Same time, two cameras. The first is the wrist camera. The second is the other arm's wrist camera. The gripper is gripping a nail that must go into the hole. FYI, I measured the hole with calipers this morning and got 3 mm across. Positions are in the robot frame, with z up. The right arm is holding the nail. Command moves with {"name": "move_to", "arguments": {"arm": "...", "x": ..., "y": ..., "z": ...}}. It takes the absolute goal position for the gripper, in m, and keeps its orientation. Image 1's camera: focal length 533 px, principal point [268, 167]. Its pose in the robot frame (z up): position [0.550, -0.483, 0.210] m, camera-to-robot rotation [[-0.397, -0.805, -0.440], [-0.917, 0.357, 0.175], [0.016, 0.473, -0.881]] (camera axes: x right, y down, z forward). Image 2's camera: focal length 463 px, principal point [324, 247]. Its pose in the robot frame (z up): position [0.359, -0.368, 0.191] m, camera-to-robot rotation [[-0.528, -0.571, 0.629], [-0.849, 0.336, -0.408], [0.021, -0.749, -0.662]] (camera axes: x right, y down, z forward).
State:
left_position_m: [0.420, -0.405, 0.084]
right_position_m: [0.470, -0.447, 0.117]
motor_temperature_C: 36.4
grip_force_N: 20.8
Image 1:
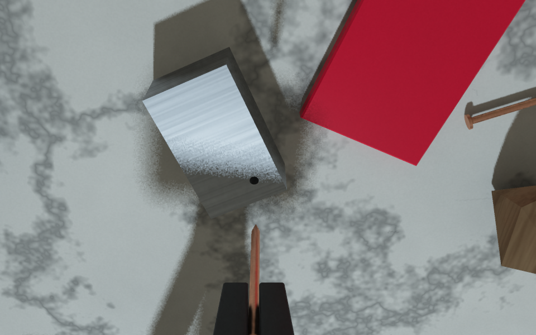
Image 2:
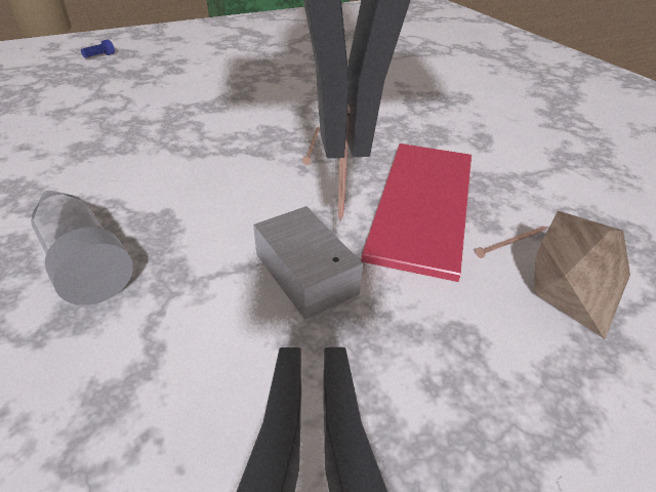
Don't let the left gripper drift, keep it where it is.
{"name": "move_to", "arguments": {"arm": "left", "x": 0.420, "y": -0.405, "z": 0.084}}
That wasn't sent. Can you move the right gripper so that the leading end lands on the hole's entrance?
{"name": "move_to", "arguments": {"arm": "right", "x": 0.472, "y": -0.447, "z": 0.095}}
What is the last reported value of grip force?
20.8 N
